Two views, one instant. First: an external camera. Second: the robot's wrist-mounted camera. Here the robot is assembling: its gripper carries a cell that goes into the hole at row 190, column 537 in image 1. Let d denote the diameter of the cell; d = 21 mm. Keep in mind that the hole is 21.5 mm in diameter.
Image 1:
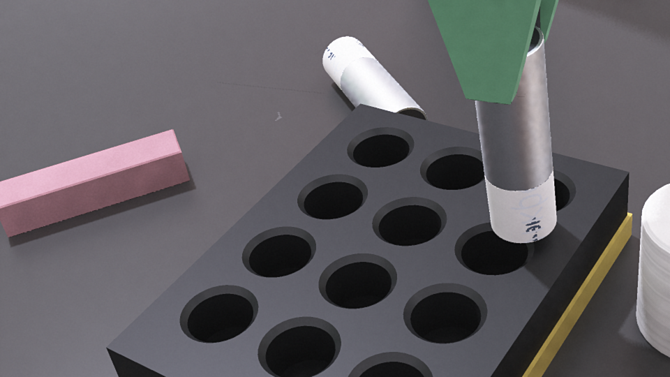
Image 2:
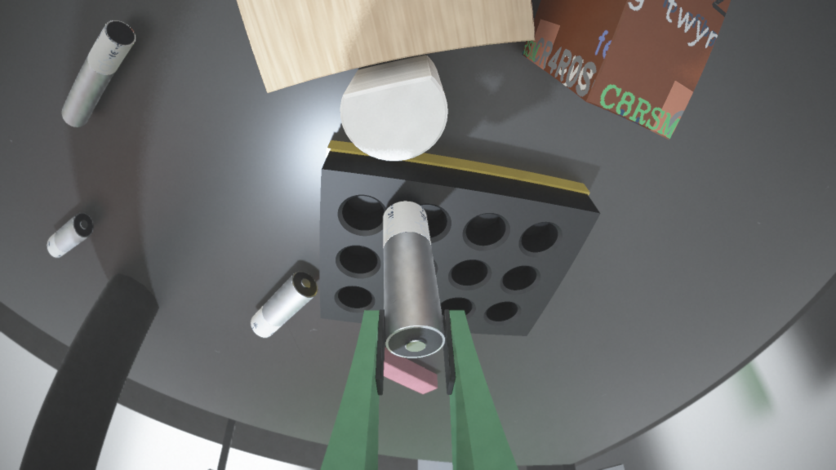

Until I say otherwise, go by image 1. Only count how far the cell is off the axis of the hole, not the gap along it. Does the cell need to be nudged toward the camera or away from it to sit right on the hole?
Away from it
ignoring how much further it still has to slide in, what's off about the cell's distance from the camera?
it's too close
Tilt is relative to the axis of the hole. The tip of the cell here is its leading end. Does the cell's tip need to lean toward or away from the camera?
It needs to lean toward the camera.
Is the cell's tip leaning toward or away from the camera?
It's leaning away from the camera.
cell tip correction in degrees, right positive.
-2
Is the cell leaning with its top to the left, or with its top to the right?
Top to the left
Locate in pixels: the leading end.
(523, 221)
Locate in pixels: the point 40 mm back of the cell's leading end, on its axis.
(513, 124)
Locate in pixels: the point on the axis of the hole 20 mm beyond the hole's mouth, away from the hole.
(536, 143)
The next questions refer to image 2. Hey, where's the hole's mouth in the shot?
(362, 216)
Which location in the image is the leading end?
(404, 218)
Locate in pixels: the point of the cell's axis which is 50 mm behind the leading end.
(411, 299)
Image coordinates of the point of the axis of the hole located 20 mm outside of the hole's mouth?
(358, 242)
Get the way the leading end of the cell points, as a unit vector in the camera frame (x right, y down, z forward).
[-0.08, -0.65, 0.76]
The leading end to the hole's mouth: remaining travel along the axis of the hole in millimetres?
3.9 mm
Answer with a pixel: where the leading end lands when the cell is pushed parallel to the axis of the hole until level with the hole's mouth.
(404, 213)
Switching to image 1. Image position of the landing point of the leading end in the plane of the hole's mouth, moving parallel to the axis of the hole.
(523, 230)
